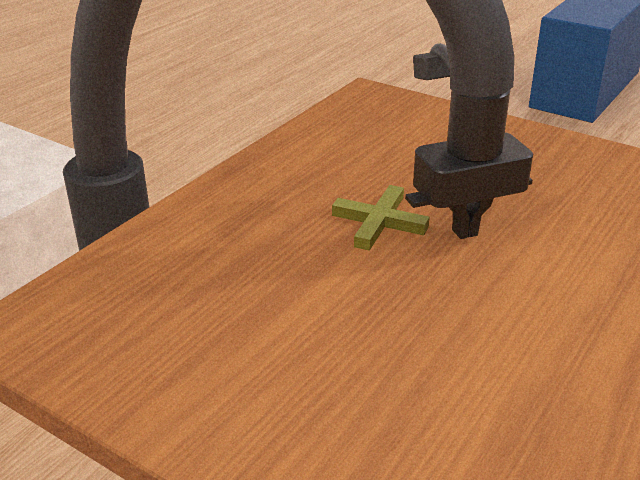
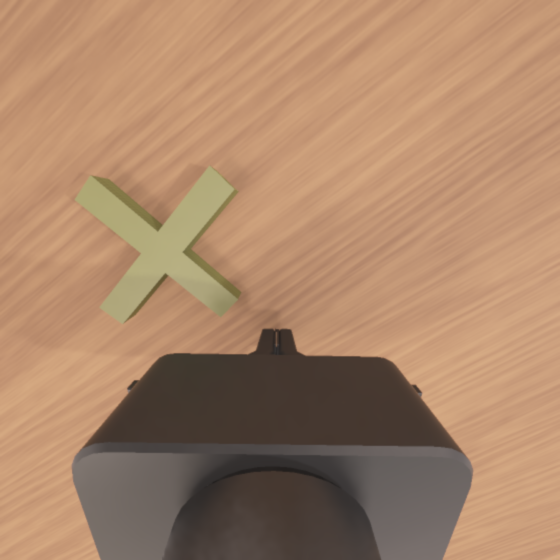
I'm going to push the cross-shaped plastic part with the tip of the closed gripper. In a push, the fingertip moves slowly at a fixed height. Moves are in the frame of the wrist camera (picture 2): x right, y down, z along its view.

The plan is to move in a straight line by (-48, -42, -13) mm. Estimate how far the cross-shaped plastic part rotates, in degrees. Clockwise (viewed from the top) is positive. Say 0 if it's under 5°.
0
